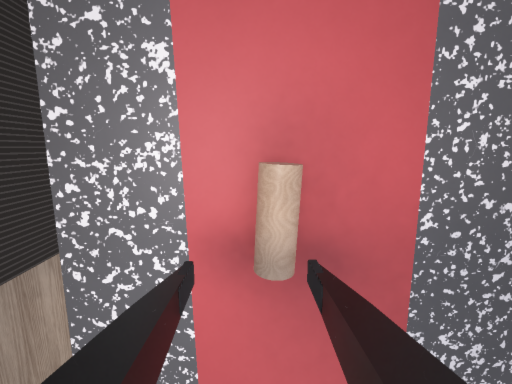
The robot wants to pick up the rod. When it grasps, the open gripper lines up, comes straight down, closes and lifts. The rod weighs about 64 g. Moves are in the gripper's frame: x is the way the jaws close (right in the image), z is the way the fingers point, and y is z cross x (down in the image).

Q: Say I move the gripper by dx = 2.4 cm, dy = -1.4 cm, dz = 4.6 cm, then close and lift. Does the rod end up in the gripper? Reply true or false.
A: false
